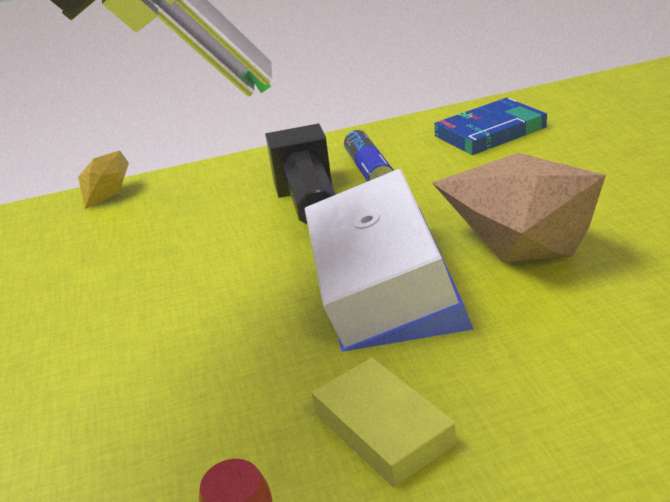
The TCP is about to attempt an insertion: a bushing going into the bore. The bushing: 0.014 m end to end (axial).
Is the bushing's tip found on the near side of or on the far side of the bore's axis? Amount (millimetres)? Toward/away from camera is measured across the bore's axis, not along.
far side, 30.9 mm
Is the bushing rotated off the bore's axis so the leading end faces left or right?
right
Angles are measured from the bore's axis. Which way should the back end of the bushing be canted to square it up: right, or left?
It should be canted right.
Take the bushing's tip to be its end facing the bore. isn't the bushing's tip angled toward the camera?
yes
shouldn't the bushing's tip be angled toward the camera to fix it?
no
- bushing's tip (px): (266, 89)
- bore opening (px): (366, 218)
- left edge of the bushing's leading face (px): (261, 93)
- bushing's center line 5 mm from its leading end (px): (261, 82)
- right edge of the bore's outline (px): (372, 216)
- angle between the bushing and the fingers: 32 degrees
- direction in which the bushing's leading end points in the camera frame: [0.54, 0.80, 0.25]
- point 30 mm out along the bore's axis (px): (348, 176)
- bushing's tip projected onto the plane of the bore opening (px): (323, 210)
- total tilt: 19 degrees
